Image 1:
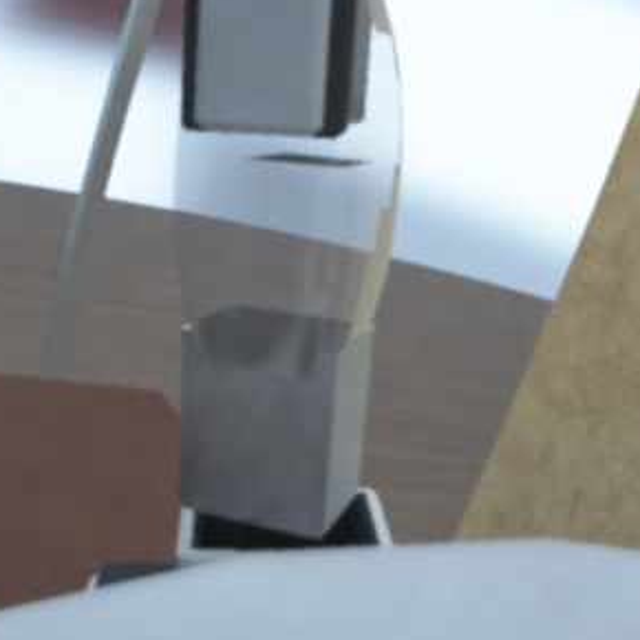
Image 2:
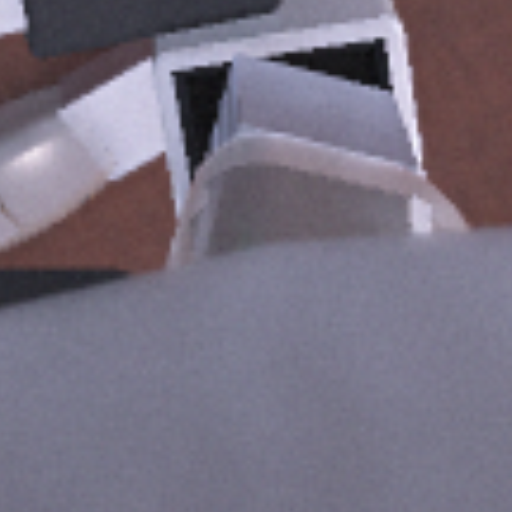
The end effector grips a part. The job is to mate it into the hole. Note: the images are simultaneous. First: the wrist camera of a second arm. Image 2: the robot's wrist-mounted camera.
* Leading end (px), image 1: (270, 502)
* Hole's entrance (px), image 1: (284, 518)
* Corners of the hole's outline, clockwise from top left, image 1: (202, 489), (359, 494), (374, 551), (199, 546)
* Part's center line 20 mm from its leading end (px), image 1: (280, 323)
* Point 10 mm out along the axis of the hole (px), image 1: (289, 434)
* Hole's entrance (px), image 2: (298, 184)
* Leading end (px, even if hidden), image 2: (284, 173)
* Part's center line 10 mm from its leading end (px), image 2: (290, 216)
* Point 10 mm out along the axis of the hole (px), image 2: (305, 227)
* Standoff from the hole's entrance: 2.3 mm
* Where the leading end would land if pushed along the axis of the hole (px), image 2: (282, 164)
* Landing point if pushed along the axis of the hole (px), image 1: (269, 522)
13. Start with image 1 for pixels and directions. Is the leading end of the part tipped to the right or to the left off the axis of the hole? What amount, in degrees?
0 deg
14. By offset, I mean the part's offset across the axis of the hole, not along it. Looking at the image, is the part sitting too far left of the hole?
Yes
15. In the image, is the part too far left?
Yes
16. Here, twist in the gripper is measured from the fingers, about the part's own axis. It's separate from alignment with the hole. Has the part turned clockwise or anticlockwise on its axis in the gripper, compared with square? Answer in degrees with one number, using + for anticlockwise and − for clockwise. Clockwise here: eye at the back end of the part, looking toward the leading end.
-14
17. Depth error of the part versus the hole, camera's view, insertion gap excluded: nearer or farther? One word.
nearer
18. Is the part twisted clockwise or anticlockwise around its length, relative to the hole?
Clockwise
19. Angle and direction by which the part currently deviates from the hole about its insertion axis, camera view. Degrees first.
24° clockwise
